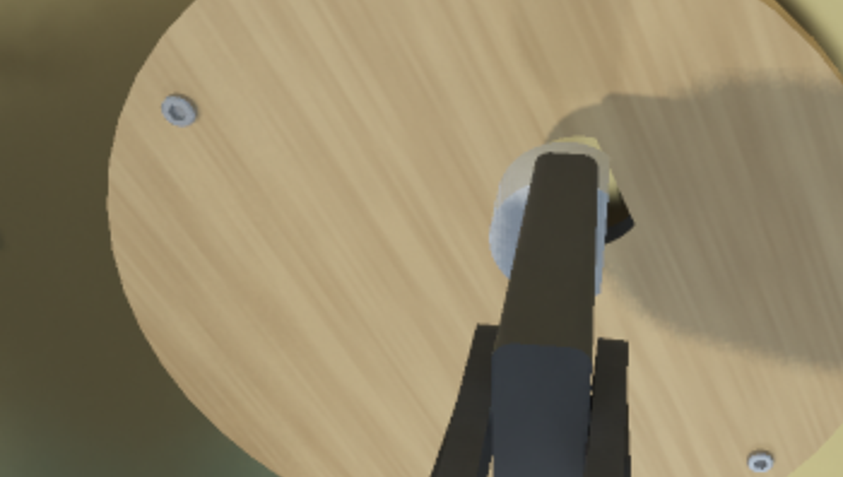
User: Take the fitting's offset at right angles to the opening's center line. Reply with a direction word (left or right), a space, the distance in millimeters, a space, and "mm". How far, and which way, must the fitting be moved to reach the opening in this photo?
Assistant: right 2 mm

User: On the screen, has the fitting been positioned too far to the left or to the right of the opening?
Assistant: It has been positioned too far to the left.

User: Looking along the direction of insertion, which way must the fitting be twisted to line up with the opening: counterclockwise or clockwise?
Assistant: counterclockwise

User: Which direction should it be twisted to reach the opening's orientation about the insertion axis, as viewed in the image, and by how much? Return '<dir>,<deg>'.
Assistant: counterclockwise,26

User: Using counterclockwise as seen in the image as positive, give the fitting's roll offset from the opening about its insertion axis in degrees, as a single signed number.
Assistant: -26

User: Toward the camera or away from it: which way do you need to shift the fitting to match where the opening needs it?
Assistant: Away

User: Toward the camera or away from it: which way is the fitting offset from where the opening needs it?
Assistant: Toward
